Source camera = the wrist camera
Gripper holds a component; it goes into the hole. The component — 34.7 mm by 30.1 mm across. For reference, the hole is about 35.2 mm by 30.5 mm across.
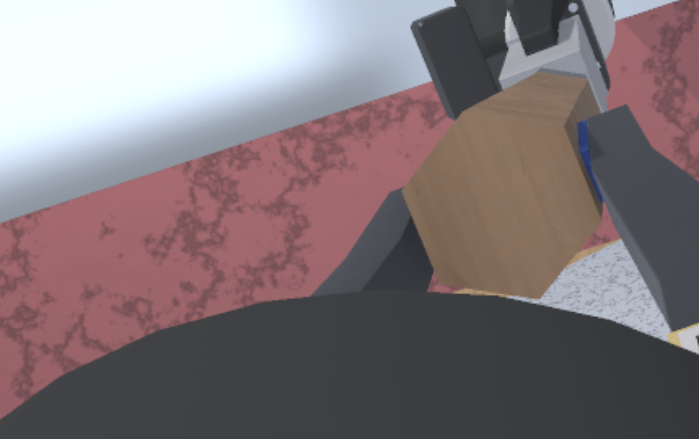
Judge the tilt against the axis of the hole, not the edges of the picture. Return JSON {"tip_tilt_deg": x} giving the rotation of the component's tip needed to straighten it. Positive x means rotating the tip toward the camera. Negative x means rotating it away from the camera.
{"tip_tilt_deg": 11}
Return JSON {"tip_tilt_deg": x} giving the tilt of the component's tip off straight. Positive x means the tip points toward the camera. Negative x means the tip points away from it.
{"tip_tilt_deg": -11}
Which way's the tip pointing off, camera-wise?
Away from the camera.
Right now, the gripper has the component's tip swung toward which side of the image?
Right
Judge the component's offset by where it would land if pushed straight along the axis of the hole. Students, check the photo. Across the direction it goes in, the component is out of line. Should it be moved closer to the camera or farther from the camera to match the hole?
Farther
